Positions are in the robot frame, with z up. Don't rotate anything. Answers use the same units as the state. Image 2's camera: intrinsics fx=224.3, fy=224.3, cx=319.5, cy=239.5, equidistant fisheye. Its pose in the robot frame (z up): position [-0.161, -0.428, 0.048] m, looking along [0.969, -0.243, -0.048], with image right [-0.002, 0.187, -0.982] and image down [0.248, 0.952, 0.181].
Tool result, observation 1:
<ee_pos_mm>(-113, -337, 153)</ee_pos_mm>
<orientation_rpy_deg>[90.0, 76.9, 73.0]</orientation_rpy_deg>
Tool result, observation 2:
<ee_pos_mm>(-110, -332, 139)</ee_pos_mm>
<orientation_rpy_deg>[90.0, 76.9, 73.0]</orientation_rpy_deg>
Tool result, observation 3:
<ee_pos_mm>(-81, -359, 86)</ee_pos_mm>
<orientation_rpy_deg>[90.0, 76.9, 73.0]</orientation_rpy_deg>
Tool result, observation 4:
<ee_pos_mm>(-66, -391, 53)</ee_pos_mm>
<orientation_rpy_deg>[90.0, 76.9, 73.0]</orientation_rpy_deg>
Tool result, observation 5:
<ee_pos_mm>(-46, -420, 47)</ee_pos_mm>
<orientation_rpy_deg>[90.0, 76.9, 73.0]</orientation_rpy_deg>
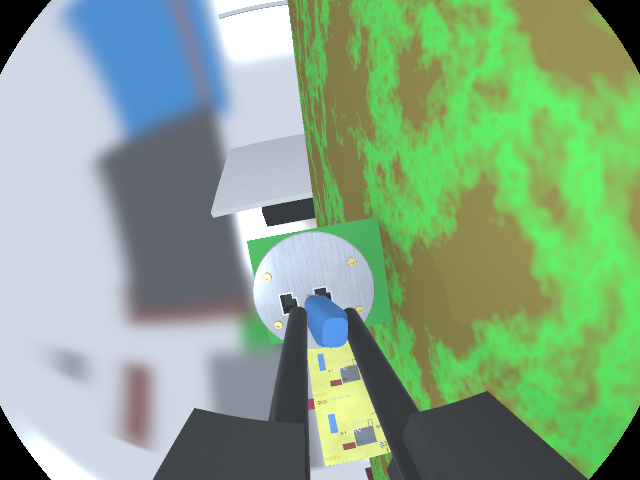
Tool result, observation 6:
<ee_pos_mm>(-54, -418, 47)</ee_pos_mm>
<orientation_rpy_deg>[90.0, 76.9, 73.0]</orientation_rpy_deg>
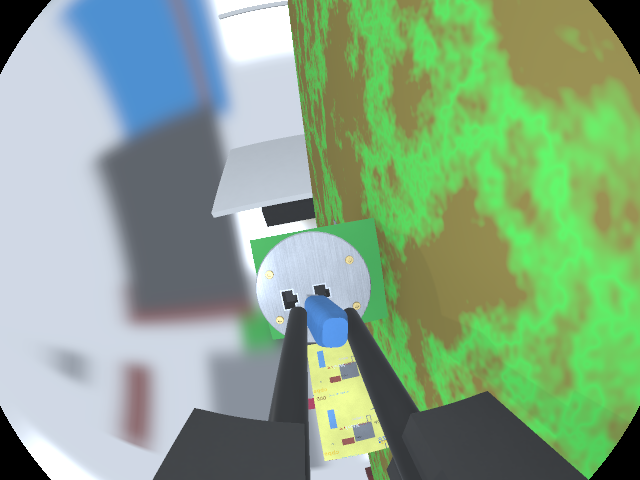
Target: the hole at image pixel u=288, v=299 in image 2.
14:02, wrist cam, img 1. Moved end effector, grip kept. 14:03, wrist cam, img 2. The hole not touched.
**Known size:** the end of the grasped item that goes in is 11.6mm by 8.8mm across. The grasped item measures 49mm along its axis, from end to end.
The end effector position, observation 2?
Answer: (-110, -332, 139)
